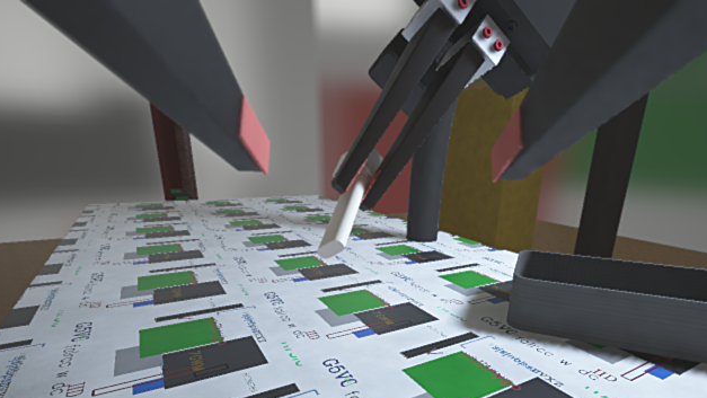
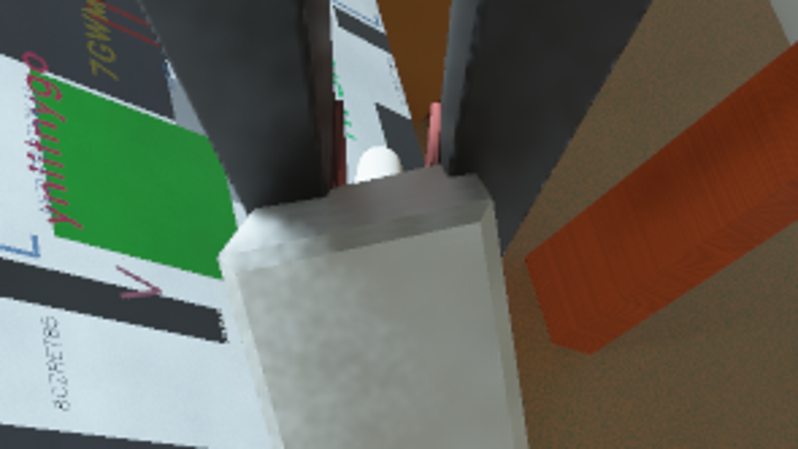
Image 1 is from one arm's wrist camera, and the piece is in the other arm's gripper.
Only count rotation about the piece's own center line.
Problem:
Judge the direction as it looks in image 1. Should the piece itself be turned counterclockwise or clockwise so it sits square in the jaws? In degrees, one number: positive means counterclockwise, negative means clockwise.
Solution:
13

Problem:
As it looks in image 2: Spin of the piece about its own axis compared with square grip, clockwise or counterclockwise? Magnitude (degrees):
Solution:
Counterclockwise, 13 degrees
